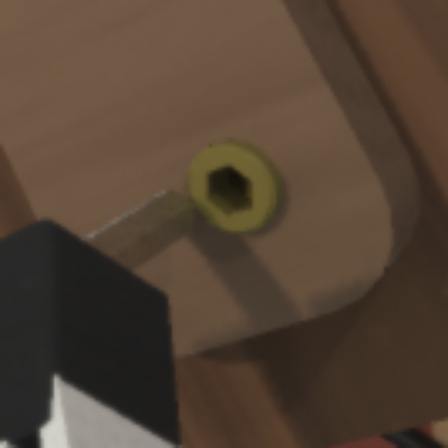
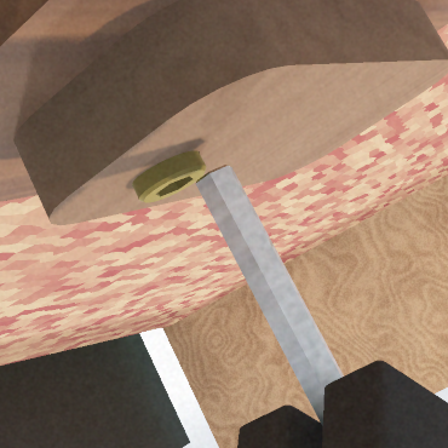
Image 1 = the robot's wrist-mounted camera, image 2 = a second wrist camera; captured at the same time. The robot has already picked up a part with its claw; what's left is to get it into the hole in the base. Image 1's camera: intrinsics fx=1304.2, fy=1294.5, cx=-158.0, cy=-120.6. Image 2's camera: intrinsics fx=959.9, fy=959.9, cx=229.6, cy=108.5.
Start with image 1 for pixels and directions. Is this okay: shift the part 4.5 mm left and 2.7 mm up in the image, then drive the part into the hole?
Not yet. That move goes the wrong way. Turn the part 3° clockwise, as seen from its tail end. Shift the part 4.5 mm right and 2.7 mm up in the image. Then push it straight in.
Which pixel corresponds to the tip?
[174, 212]
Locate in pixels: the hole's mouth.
[229, 190]
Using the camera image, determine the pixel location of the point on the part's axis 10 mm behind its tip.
[125, 243]
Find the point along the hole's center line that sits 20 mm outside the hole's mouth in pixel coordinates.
[134, 261]
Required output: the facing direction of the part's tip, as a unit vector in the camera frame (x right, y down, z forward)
[0.61, -0.06, 0.79]
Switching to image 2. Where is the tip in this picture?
[212, 173]
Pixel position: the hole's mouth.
[174, 186]
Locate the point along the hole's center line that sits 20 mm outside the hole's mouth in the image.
[258, 355]
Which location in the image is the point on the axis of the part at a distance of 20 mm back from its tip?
[303, 345]
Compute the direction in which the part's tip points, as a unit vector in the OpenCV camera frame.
[-0.47, -0.86, 0.23]
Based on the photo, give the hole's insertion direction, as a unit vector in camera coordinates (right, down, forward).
[-0.45, -0.86, 0.25]
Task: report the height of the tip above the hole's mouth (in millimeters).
1.2 mm
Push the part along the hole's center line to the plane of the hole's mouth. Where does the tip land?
[207, 163]
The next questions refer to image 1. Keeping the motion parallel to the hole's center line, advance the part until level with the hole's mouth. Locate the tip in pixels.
[179, 208]
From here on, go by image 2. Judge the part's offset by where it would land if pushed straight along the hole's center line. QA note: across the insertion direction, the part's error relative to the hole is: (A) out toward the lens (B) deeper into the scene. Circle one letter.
A
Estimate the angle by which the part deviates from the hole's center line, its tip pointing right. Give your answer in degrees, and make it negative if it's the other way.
-1
